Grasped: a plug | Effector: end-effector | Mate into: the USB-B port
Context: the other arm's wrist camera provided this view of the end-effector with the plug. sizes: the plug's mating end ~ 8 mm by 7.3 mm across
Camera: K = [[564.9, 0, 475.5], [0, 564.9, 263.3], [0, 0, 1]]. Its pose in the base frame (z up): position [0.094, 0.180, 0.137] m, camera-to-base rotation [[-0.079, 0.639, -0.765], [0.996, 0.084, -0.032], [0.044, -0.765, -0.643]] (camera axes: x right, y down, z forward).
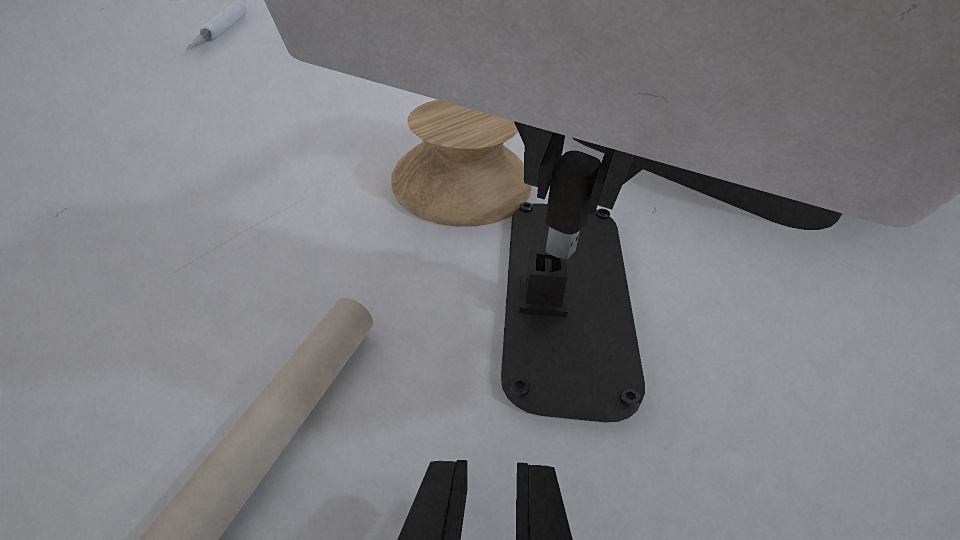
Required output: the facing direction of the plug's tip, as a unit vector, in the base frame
[-0.03, 0.00, -1.00]
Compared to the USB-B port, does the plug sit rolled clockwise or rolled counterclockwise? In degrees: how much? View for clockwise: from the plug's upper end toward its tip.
clockwise, 30 degrees
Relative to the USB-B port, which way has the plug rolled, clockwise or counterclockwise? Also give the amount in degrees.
clockwise, 30 degrees
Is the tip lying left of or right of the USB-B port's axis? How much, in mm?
right, 3.4 mm
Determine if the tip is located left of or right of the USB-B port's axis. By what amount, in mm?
right, 3.4 mm
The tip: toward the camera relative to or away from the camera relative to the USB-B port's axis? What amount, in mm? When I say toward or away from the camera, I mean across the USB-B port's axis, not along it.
away, 1.9 mm
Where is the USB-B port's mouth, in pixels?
(548, 263)
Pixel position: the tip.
(561, 250)
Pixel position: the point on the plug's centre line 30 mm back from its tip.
(576, 170)
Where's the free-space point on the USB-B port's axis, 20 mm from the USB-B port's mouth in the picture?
(556, 212)
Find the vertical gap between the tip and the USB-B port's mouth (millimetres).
4.4 mm
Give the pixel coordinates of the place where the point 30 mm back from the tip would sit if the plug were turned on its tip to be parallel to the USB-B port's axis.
(576, 168)
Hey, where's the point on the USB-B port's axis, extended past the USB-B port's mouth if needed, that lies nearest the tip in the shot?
(550, 252)
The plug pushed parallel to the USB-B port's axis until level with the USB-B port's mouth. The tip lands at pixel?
(559, 261)
